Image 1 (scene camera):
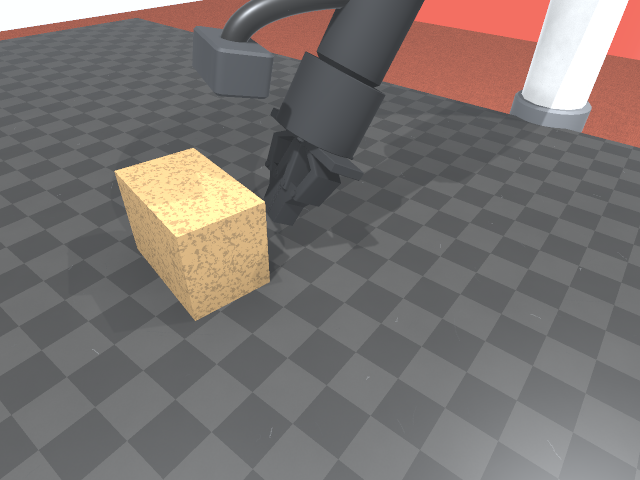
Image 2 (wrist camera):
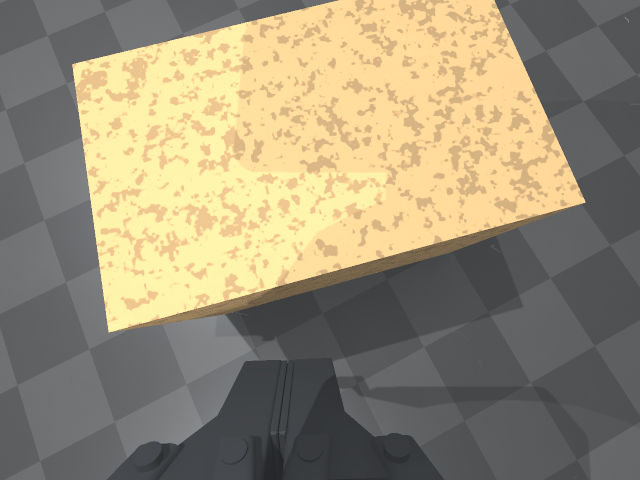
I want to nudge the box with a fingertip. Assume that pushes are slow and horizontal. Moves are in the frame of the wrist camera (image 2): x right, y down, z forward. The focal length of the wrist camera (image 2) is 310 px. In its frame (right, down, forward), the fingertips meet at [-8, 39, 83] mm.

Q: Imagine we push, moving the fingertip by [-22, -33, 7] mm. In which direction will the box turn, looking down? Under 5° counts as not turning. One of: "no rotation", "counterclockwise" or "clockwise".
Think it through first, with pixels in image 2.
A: The push goes from [290, 385] to [214, 259].
In image 2, it goes mostly up.
The center of mass is at [317, 187].
The push's line passes left of the center of mass.
Pushing up, left of the center of mass, turns it clockwise.
Answer: clockwise

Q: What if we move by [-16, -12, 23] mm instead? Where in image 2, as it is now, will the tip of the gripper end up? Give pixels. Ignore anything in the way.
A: [250, 319]

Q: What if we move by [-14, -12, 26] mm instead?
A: [257, 314]

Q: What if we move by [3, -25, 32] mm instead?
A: [305, 276]
